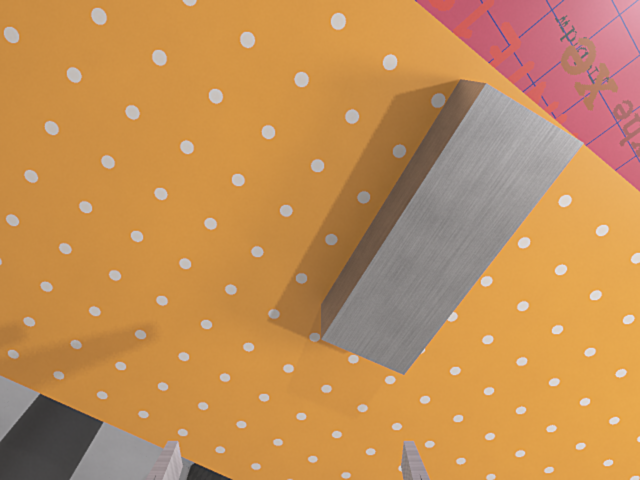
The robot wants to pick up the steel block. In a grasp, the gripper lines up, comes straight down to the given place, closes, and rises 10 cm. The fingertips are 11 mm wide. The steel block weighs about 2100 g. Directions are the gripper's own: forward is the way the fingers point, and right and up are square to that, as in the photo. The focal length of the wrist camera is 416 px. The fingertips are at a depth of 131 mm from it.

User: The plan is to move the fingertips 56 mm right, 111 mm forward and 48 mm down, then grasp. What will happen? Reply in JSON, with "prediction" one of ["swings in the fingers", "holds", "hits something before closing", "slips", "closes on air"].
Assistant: {"prediction": "slips"}
